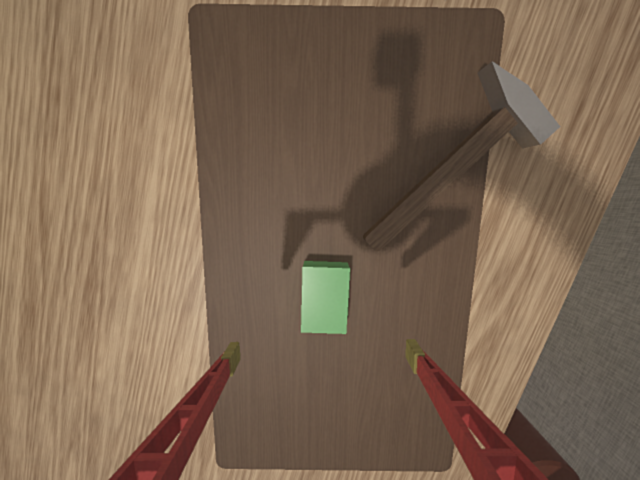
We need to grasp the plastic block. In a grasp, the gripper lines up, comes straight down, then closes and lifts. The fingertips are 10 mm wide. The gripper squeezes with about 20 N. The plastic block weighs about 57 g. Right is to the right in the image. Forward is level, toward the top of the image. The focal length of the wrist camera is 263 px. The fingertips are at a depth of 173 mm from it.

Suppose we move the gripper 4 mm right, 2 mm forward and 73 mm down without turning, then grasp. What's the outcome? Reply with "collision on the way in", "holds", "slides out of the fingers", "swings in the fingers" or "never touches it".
never touches it
